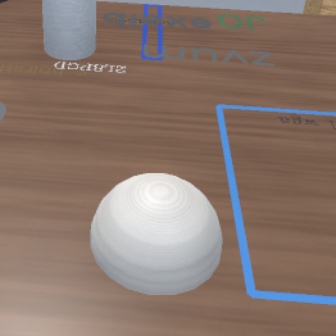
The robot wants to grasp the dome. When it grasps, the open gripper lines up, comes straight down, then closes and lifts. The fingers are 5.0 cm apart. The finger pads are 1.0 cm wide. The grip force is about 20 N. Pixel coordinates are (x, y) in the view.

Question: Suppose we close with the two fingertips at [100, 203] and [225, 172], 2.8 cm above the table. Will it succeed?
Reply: No
